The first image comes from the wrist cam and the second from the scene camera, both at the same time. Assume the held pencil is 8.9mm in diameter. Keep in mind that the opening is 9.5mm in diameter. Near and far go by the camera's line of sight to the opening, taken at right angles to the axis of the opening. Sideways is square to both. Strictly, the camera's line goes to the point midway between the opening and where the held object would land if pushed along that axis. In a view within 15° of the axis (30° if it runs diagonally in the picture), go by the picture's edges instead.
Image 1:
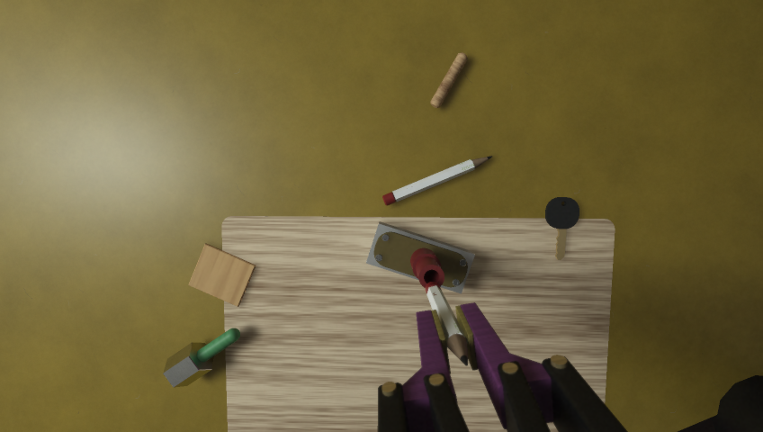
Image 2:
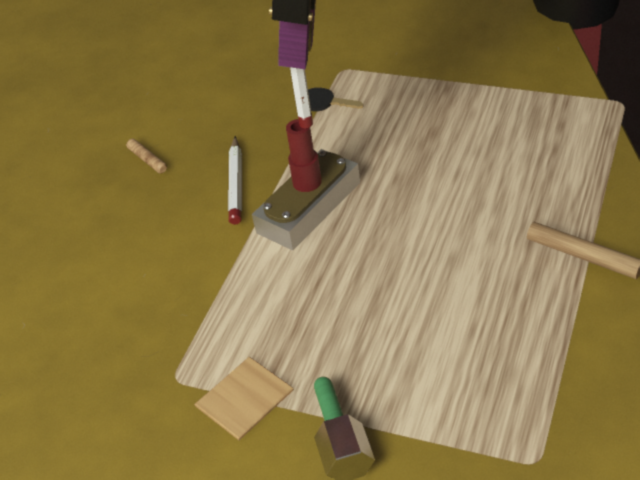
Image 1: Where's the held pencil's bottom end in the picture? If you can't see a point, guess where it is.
x=432, y=288

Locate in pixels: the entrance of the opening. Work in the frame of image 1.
x=431, y=277

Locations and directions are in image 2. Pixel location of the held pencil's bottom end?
x=306, y=125

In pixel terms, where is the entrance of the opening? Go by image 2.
x=297, y=126

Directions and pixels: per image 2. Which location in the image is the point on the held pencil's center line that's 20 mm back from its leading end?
x=302, y=100

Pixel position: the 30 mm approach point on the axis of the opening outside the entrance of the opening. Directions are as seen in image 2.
x=291, y=88

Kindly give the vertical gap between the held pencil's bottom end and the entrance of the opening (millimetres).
2

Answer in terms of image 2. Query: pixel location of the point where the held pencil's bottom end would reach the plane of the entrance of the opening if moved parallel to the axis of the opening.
x=306, y=127

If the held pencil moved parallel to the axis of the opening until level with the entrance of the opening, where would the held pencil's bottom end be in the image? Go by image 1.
x=431, y=287

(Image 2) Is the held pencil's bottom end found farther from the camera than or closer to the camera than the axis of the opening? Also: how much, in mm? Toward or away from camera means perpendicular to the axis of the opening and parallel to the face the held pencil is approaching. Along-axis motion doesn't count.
3 mm closer

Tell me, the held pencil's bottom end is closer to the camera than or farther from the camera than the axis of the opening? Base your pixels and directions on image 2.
closer
